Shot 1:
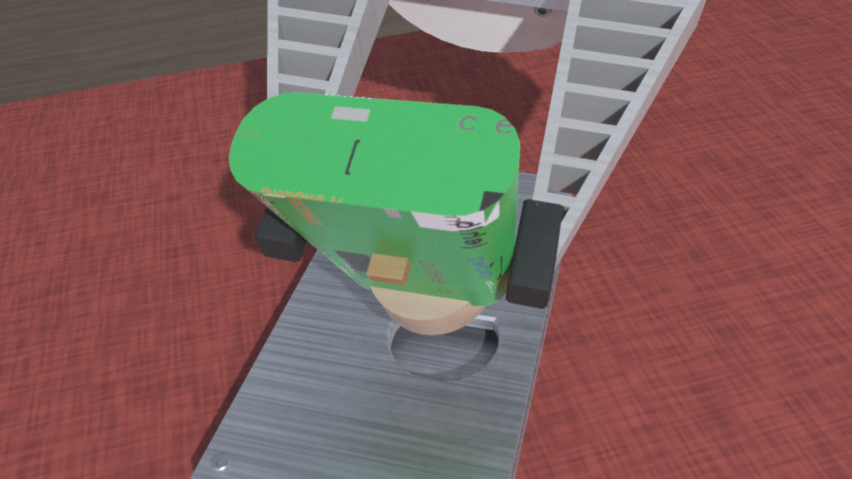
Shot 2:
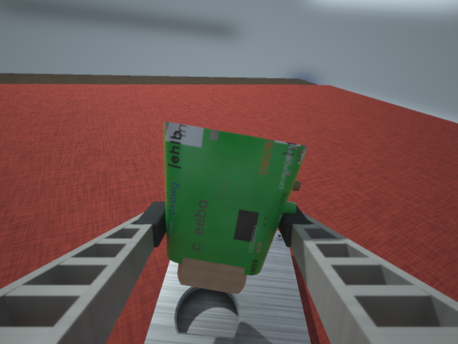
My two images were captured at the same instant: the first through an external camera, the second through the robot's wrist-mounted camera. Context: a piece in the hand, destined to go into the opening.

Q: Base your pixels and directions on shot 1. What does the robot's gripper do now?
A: Tilt the piece's back end 10 degrees right and 22 degrees away from the camera, pivoting on its tip. Shift the piece 0.7 mm right and 3.4 mm away from the camera. Then slide it straight in.
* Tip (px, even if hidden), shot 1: (437, 280)
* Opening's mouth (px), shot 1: (443, 335)
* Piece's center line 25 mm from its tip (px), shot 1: (413, 236)
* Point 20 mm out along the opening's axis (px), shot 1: (440, 281)
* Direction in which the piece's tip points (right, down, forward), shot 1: [0.22, 0.43, 0.88]
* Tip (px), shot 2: (211, 276)
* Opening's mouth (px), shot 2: (208, 313)
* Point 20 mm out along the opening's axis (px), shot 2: (210, 289)
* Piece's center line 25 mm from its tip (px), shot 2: (221, 221)
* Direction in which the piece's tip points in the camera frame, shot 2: [-0.17, 0.97, 0.15]
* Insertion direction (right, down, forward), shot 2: [-0.10, 0.83, 0.54]
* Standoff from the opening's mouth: 23.6 mm
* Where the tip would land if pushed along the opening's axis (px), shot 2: (208, 305)
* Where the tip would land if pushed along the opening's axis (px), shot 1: (441, 345)
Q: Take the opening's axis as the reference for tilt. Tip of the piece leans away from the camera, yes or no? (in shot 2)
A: No
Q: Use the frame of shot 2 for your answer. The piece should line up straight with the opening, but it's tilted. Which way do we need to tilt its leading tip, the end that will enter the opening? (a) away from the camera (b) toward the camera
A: a
